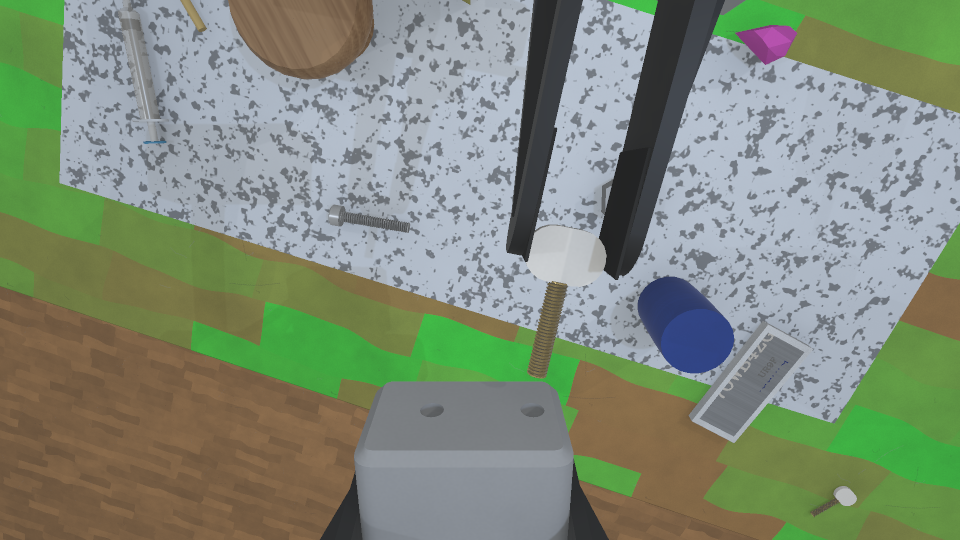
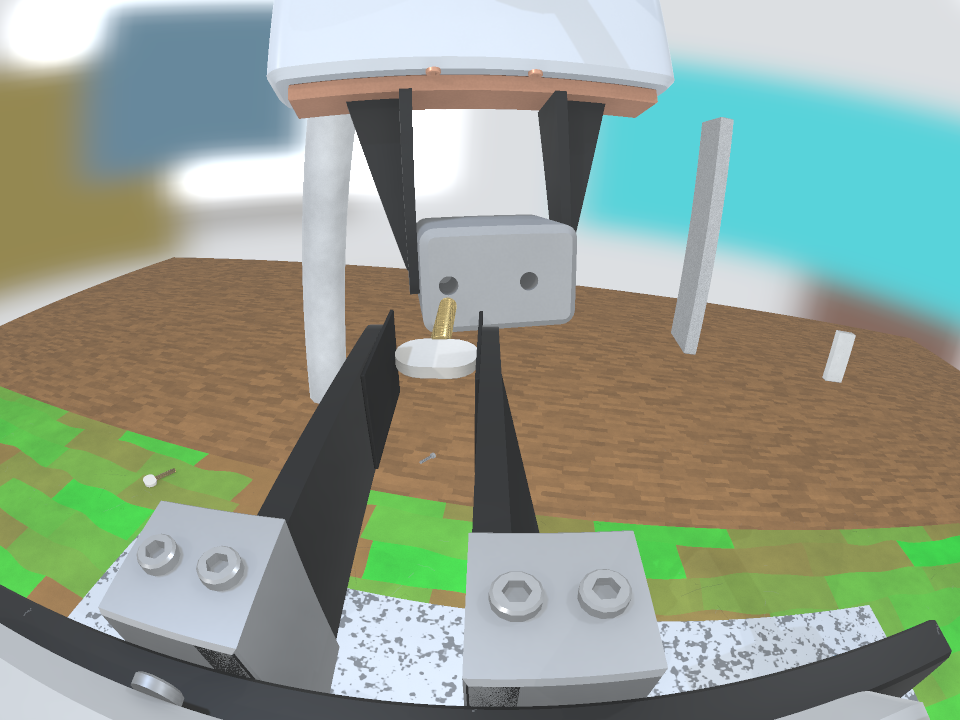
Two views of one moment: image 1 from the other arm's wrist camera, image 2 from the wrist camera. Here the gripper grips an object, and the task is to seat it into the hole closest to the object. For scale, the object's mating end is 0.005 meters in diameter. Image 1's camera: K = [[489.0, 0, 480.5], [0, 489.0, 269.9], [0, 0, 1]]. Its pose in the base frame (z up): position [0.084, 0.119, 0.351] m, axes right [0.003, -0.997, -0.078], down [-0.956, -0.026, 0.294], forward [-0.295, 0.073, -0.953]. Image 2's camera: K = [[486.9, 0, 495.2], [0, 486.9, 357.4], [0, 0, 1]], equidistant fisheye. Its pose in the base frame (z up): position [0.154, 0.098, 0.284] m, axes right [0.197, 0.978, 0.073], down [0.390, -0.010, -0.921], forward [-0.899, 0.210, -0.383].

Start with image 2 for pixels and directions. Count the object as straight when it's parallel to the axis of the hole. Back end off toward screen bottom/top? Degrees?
Toward screen bottom, 8°
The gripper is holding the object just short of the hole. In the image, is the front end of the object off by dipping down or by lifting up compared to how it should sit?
up
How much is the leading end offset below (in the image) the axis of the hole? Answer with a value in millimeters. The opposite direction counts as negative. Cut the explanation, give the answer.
3.9
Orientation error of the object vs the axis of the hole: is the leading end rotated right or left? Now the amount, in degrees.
11 degrees right
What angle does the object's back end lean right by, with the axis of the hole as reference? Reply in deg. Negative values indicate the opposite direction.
-11
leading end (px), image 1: (536, 374)
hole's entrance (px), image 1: (532, 410)
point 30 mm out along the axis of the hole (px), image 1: (537, 294)
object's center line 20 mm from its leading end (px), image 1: (554, 296)
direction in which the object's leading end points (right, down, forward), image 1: [-0.20, 0.96, 0.19]
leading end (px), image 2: (448, 305)
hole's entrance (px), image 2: (448, 285)
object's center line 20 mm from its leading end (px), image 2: (441, 338)
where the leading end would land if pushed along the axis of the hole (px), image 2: (445, 298)
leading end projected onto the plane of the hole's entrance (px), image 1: (535, 400)
